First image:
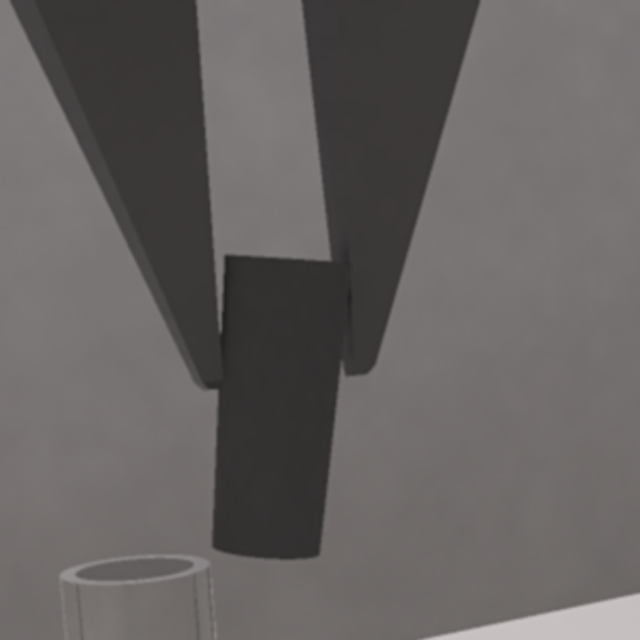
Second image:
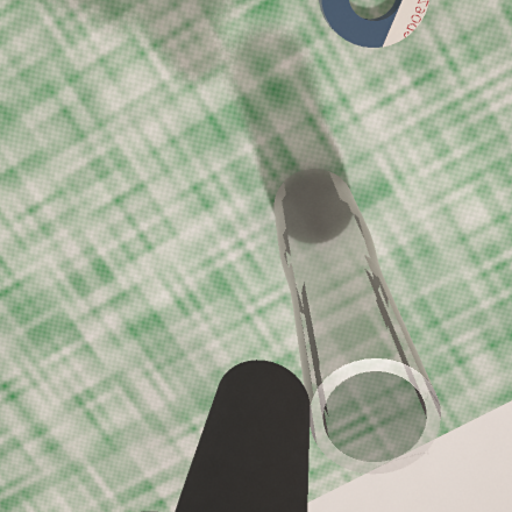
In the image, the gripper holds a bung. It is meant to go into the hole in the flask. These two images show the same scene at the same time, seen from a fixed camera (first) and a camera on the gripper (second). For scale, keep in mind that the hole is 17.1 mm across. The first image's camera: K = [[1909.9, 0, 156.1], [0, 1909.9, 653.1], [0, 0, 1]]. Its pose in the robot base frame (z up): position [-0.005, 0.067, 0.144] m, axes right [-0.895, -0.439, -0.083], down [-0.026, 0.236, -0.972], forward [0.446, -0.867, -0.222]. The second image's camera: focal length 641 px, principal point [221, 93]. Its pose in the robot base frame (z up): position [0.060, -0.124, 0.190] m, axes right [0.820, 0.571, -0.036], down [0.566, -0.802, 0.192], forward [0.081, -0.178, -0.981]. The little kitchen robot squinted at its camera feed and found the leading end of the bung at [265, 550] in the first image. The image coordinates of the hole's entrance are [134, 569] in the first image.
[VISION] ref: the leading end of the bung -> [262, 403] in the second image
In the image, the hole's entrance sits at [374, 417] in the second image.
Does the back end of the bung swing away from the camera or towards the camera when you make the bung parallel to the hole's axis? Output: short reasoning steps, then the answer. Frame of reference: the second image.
Tip at [262, 403]
20 mm back along its center line: [245, 499]
If it were straight, that would be at [266, 503]
The difference has a component of 5.1 px towards the camera
At about 6.49 px/mm, that's 5.1 / 6.49 = 0.8 mm
Its back end leans asin(0.8 / 20) = 2° that way, so its tip points away from the camera
So: away

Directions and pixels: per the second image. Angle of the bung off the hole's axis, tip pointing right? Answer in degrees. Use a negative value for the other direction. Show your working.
Tip at [262, 403]
20 mm back along its center line: [245, 499]
If it were straight, that would be at [266, 503]
The difference has a component of 20.9 px left
At about 7.46 px/mm, that's 20.9 / 7.46 = 2.8 mm
Its back end leans asin(2.8 / 20) = 8° that way, so its tip points right
So: 8

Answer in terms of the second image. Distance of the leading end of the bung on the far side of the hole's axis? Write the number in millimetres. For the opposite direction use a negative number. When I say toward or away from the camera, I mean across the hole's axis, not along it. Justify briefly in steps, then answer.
The second image: tip at [262, 403], hole at [374, 417]
The first image: tip at [265, 550], hole at [134, 569]
Let g be the gap along the axis, d the offset away from the second image's camera, and s the offset to the right in the second image
s ≈ -17.8 mm
In the second image it looks -5.7 mm out along the axis: 0.63 g + 0.77 d + 0.09 s = -5.7
In the first image it looks 1.1 mm out along the axis: 0.98 g + 0.17 d - 0.05 s = 1.1
Solving: g = 1.3 mm, d = -6.4 mm
So: -6.4
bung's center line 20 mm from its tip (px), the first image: [276, 409]
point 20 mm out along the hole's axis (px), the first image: [122, 429]
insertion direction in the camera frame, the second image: [0.04, -0.19, 0.98]
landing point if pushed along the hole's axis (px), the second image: [262, 397]
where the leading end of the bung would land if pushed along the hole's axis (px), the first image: [266, 558]

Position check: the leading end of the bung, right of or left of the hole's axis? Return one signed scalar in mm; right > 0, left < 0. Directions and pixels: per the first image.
18.9

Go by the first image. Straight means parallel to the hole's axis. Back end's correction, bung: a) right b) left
b

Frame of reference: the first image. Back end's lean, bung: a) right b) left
a
